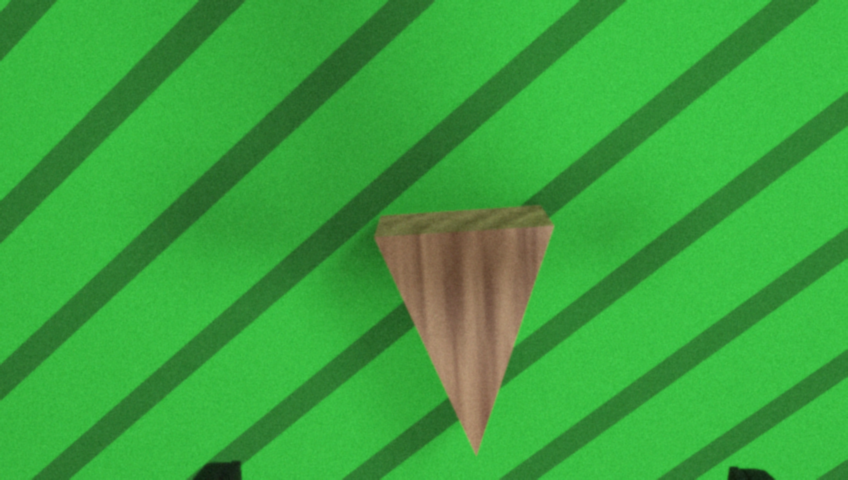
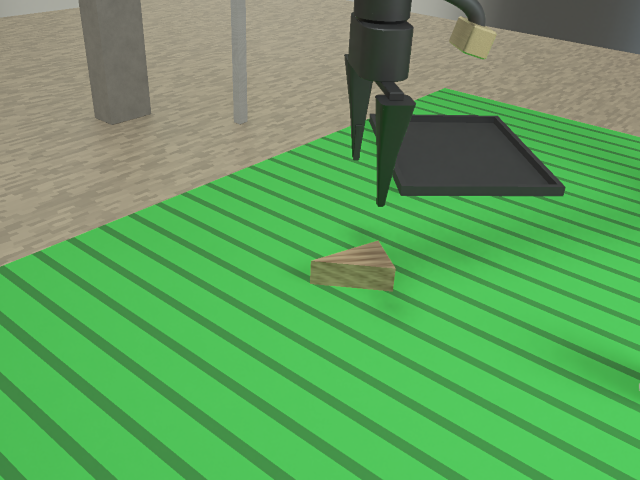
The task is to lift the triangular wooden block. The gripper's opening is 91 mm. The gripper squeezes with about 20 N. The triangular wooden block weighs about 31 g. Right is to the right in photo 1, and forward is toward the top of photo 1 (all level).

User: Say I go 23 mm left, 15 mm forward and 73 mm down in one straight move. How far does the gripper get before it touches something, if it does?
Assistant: All the way
